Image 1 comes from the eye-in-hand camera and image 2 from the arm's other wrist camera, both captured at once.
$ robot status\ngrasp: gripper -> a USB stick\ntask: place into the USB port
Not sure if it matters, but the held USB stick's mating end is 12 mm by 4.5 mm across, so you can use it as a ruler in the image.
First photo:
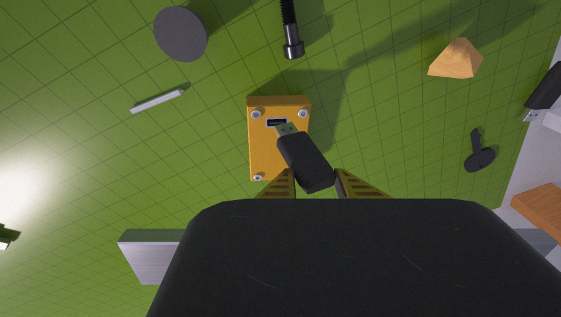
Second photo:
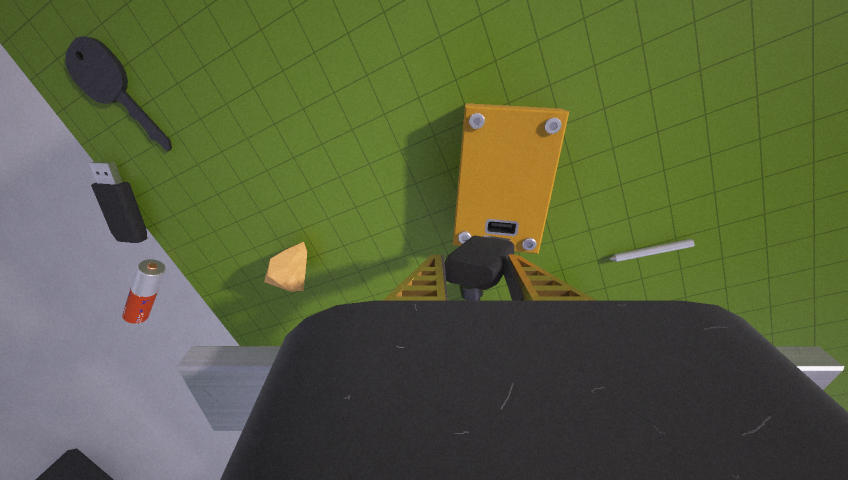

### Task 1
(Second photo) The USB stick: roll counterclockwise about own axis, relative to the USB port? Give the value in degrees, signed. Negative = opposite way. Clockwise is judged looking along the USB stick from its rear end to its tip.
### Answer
2
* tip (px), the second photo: (496, 241)
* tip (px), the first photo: (283, 126)

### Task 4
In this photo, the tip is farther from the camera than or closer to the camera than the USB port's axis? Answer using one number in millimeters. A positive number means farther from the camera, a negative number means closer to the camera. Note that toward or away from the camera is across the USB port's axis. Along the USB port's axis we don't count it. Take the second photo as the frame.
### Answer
2.1

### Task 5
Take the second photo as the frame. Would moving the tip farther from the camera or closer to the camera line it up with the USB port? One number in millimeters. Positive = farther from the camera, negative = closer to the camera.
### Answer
-2.1
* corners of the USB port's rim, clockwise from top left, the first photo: (267, 119), (286, 118), (286, 125), (267, 126)
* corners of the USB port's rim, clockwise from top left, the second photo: (488, 221), (516, 223), (514, 234), (487, 231)
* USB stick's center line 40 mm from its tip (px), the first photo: (314, 174)
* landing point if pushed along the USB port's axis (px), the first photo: (280, 118)
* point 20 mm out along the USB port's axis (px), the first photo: (281, 138)
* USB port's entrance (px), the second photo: (501, 227)

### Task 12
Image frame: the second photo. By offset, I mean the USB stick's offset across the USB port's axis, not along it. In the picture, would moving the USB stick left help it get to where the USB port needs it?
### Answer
No
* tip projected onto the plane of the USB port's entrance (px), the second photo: (495, 232)
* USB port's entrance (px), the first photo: (277, 122)

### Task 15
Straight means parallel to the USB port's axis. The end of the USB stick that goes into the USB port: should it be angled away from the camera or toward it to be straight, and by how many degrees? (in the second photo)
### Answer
Toward the camera, 14°
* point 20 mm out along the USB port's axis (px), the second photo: (504, 246)
